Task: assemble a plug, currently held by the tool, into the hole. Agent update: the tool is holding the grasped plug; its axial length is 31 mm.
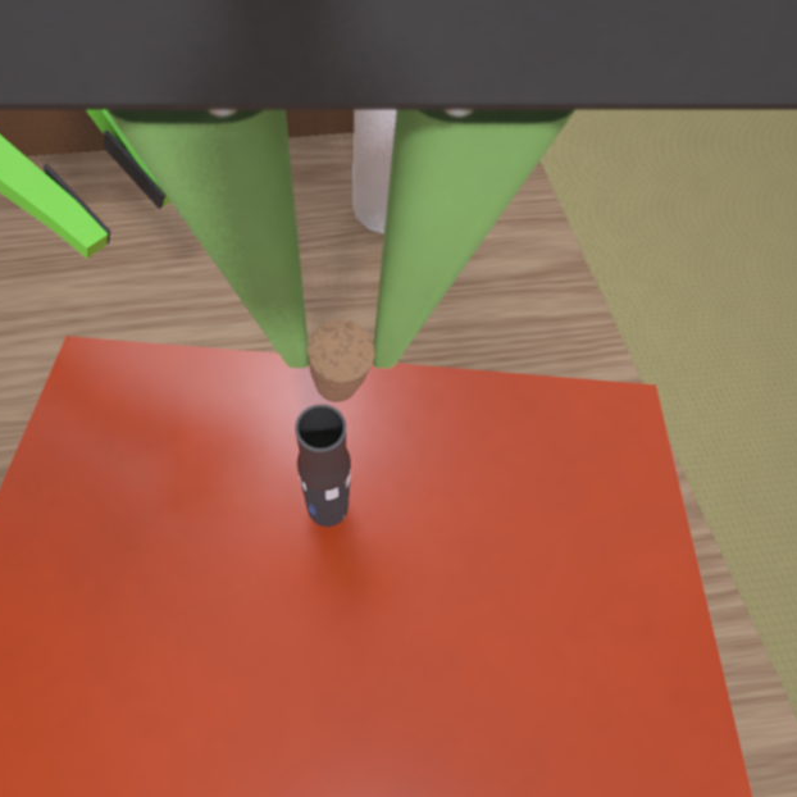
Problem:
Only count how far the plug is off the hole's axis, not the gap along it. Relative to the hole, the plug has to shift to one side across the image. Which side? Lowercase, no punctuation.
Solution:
left
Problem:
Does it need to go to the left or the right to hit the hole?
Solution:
left
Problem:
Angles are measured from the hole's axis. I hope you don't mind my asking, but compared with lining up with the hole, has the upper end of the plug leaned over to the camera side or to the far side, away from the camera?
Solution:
Camera side
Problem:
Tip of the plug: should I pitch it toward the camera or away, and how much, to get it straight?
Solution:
Toward, 10°
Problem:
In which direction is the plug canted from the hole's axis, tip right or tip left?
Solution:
left
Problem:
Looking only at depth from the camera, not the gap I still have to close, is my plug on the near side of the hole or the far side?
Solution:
It's on the near side.
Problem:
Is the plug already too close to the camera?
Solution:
Yes
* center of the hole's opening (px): [320, 427]
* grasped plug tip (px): [336, 381]
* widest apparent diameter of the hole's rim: 46 px
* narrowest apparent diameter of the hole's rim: 42 px
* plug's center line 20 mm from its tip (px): [339, 362]
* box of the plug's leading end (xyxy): [315, 361, 357, 402]
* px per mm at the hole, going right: 2.2
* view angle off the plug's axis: 19 degrees
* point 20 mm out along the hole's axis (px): [319, 408]
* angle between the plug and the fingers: 10 degrees
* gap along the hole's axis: 43.8 mm
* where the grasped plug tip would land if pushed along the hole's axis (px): [337, 428]
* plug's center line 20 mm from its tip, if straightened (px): [336, 353]
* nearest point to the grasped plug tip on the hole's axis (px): [316, 380]
